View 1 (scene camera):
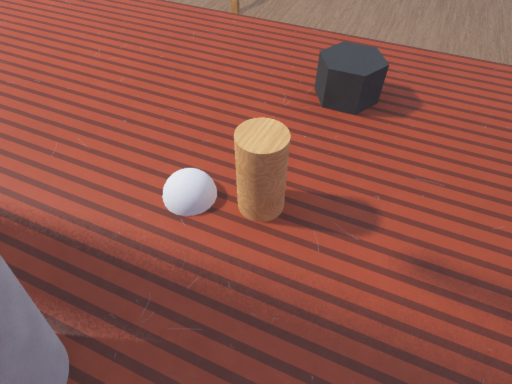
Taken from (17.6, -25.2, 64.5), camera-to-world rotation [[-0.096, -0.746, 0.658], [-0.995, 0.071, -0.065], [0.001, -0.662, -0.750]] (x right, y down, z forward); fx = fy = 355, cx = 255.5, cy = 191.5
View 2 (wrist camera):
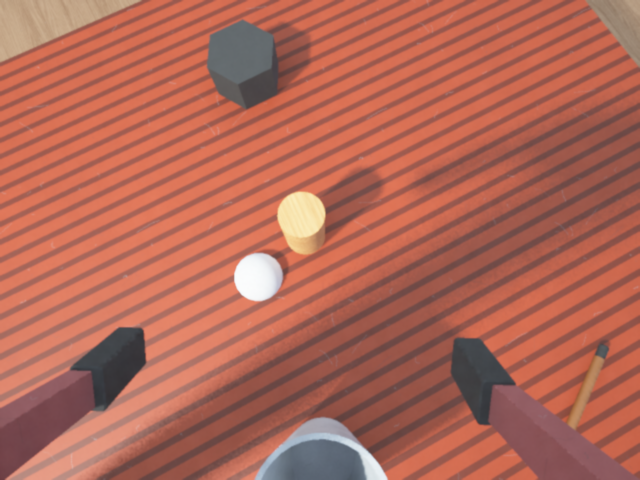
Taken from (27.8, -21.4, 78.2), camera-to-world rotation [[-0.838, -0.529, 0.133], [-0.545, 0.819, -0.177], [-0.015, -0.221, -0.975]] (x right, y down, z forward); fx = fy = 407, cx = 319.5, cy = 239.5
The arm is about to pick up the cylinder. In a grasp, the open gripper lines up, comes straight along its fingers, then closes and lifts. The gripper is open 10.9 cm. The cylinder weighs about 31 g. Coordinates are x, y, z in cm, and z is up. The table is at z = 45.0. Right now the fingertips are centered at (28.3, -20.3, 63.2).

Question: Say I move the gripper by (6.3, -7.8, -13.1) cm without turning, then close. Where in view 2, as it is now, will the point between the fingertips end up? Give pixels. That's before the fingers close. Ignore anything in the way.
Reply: (297, 200)

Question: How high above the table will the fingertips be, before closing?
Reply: 5.1 cm

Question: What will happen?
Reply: It's held firmly, and lifts cleanly.

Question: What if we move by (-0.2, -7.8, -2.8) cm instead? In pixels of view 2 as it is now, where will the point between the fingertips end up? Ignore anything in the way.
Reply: (400, 203)

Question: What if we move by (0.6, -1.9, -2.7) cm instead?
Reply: (313, 302)

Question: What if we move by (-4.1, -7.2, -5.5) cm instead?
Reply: (450, 268)

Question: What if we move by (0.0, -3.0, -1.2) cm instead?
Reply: (341, 284)

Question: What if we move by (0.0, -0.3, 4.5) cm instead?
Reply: (292, 347)

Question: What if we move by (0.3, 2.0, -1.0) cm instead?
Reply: (262, 391)

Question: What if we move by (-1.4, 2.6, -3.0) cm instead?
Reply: (296, 421)

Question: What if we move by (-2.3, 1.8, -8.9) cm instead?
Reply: (325, 394)
